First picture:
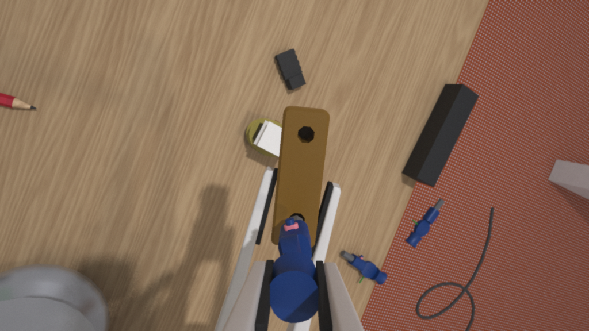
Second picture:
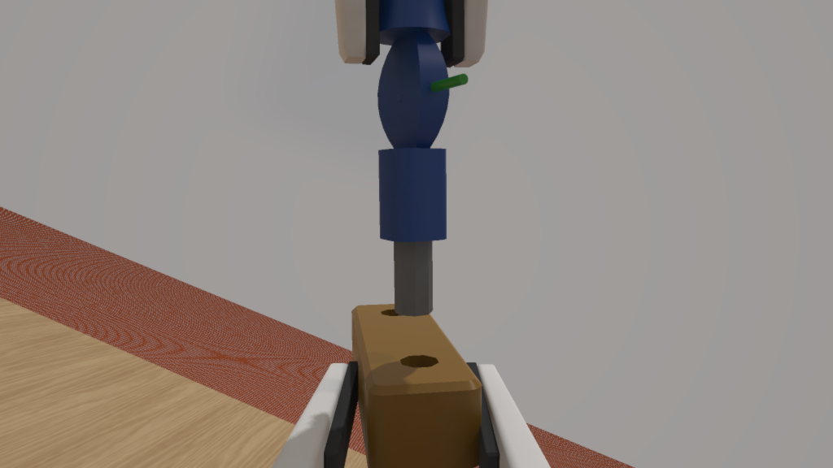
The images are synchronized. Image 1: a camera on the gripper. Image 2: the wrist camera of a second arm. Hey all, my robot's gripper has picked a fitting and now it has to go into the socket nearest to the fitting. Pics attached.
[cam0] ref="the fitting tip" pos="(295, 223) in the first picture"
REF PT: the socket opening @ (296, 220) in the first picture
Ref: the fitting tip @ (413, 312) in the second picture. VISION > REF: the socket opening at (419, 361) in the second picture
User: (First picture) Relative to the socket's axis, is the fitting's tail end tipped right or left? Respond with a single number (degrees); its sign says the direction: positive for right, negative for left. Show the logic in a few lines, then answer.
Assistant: Tip at (295, 223)
50 mm back along its center line: (294, 269)
If it were straight, that would be at (295, 271)
The difference has a component of 0.8 px left
At about 2.94 px/mm, that's 0.8 / 2.94 = 0.3 mm
Its tail end leans asin(0.3 / 50) = 0° that way
Answer: 0
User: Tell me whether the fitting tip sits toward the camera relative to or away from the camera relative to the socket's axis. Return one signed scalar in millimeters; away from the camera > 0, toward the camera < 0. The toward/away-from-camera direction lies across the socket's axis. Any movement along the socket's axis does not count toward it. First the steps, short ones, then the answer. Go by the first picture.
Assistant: The first picture: tip at (295, 223), socket at (296, 220)
The second picture: tip at (413, 312), socket at (419, 361)
Let g be the gap along the axis, d the offset away from the first picture's camera, and s the offset to the right in the first picture
s ≈ -0.6 mm
In the first picture it looks 1.2 mm out along the axis: 0.31 g + 0.95 d = 1.2
In the second picture it looks 9.9 mm out along the axis: 0.95 g - 0.31 d + 0.08 s = 9.9
Solving: g = 9.8 mm, d = -1.9 mm
Answer: -1.9
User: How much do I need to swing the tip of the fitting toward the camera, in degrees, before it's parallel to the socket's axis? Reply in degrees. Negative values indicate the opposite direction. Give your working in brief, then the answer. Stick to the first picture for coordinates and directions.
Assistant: If it were straight, the fitting would be seen about 19° from end-on
It's seen about 18° from end-on
Its tail end leans 19 - 18 = 1° toward the camera, so its tip points away from the camera
Answer: 1
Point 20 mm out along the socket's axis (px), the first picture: (296, 235)
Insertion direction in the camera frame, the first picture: [0.00, -0.19, 0.98]
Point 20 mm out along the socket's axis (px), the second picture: (419, 265)
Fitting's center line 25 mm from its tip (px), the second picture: (412, 190)
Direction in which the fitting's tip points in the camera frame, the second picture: [0.01, 1.00, 0.10]
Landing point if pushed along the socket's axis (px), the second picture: (414, 358)
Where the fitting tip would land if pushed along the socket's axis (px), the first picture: (295, 216)
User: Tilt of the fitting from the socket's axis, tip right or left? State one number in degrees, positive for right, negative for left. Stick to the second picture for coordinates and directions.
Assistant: 0
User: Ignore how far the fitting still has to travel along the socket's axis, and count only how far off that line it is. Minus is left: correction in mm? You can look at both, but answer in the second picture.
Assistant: 1.1 mm
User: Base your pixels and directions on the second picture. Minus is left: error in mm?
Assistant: -1.1 mm
